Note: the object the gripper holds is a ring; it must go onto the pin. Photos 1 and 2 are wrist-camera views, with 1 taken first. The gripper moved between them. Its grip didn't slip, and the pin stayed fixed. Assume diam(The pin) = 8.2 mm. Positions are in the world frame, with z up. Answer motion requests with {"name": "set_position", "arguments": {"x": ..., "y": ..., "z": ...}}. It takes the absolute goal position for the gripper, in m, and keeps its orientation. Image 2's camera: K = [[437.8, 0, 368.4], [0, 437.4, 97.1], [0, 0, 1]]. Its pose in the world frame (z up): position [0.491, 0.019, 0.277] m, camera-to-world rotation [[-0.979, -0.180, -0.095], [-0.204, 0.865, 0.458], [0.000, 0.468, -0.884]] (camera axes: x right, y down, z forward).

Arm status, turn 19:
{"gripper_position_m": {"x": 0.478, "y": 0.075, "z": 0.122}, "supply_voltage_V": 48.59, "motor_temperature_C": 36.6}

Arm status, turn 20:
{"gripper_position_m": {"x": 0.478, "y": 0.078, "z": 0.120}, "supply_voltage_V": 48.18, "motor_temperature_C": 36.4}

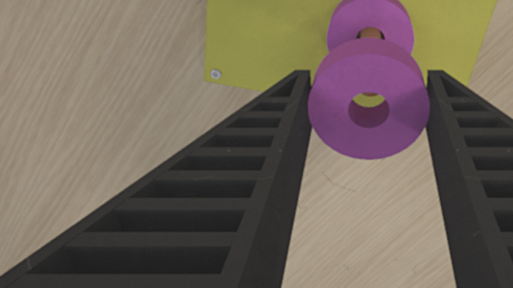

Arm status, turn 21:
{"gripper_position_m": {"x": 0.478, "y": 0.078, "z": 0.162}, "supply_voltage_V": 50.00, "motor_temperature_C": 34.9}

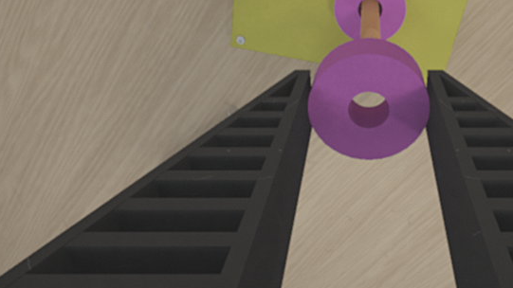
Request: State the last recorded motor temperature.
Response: 34.9 C
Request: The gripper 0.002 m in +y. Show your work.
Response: Now at {"x": 0.478, "y": 0.078, "z": 0.162}
Move by {"x": 0.000, "y": 0.002, "z": 0.000}
x: 0.478 + 0.000 = 0.478
y: 0.078 + 0.002 = 0.080
z: 0.162 + 0.000 = 0.162
So: {"name": "set_position", "arguments": {"x": 0.478, "y": 0.080, "z": 0.162}}
